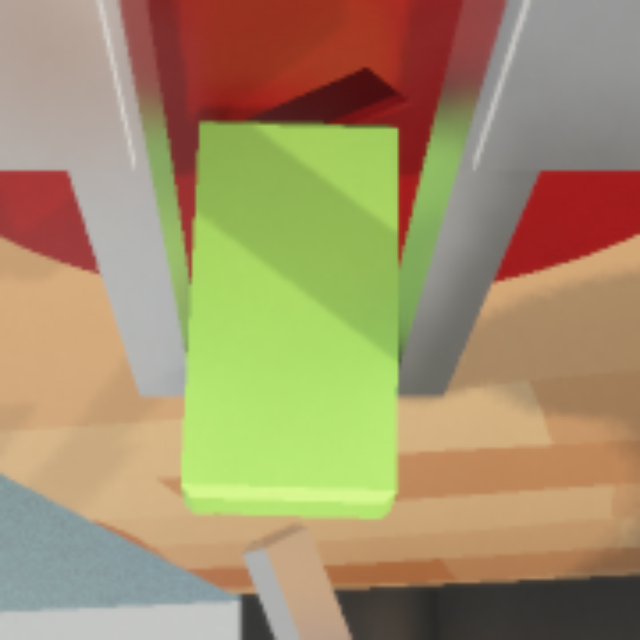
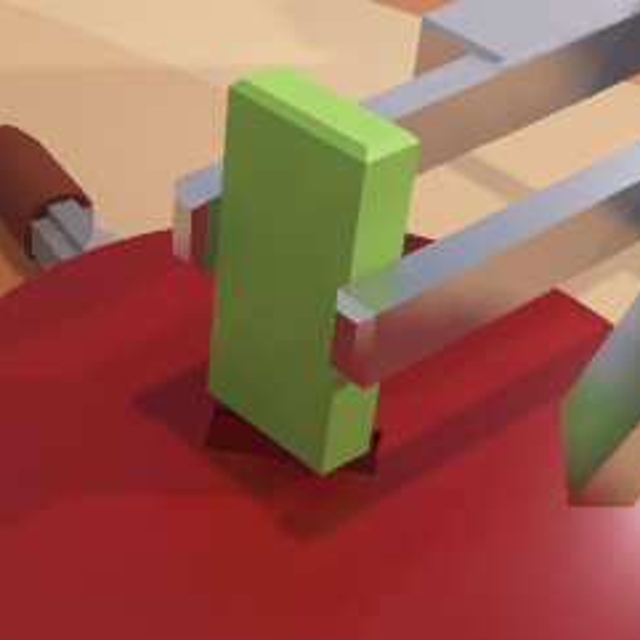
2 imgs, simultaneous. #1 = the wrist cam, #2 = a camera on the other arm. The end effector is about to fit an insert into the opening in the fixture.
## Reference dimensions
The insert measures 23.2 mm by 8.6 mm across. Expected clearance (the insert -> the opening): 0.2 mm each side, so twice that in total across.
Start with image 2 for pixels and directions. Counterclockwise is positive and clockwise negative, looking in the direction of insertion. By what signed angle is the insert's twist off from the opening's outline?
-38°
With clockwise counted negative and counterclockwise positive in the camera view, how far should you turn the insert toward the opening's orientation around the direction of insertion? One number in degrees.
+38°
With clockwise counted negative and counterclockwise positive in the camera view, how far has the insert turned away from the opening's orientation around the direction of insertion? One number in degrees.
-38°
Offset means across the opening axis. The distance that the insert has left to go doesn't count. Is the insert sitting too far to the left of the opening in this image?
Yes
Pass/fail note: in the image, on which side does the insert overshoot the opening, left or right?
Left
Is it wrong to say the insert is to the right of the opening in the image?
Yes
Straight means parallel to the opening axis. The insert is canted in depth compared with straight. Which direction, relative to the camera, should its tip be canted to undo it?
Away from the camera
